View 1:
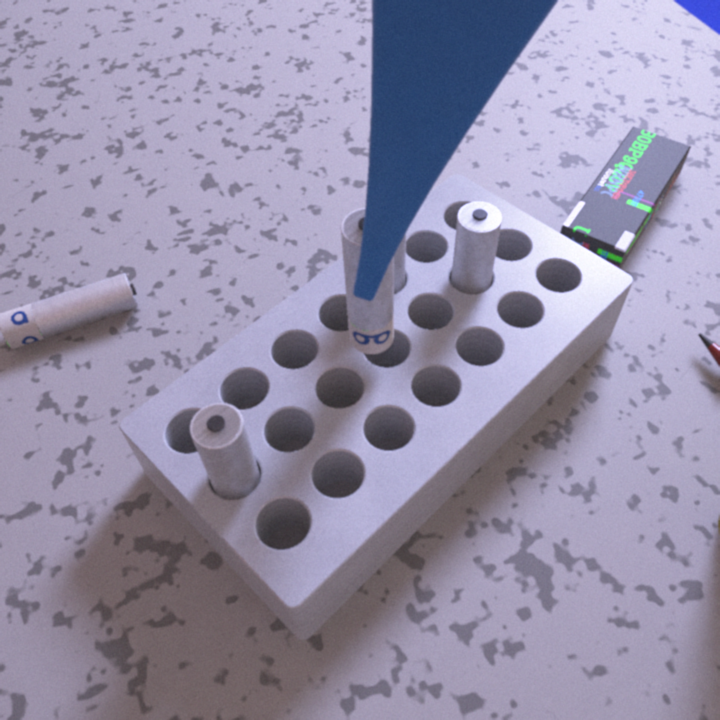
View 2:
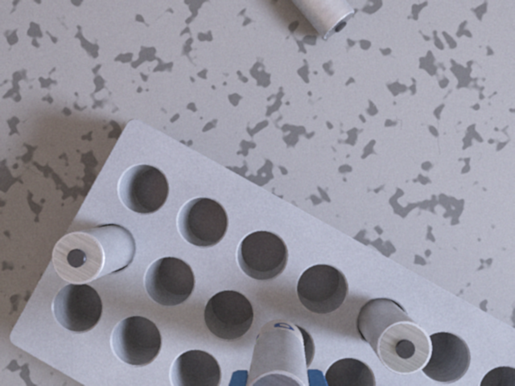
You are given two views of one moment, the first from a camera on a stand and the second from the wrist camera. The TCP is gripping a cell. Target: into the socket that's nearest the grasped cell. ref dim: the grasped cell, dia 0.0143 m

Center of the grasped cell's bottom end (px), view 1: [371, 336]
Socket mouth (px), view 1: [386, 347]
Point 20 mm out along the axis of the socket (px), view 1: [386, 309]
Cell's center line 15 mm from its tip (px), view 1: [370, 307]
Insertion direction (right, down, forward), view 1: [0.03, 0.58, 0.81]
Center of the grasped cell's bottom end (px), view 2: [279, 342]
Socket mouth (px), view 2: [288, 349]
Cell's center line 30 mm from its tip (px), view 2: [278, 374]
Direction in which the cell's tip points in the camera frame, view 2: [0.05, 0.01, 1.00]
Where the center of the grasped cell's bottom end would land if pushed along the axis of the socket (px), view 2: [279, 335]
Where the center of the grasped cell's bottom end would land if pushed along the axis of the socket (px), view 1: [372, 351]
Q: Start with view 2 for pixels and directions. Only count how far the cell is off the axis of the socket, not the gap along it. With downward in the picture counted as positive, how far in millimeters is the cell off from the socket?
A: -4.2 mm
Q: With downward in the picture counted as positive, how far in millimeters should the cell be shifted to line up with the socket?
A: +4.2 mm
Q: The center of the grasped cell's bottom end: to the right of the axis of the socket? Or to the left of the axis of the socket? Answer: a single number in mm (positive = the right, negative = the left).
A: -3.0
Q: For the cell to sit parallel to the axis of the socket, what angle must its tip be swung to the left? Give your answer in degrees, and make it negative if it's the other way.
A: +1
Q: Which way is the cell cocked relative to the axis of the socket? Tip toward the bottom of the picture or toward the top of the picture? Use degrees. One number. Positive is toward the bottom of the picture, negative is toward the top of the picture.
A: 0
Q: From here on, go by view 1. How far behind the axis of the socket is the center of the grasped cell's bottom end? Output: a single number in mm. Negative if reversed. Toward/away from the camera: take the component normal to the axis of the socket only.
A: -1.7
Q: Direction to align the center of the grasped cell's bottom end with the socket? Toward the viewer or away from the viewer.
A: Away
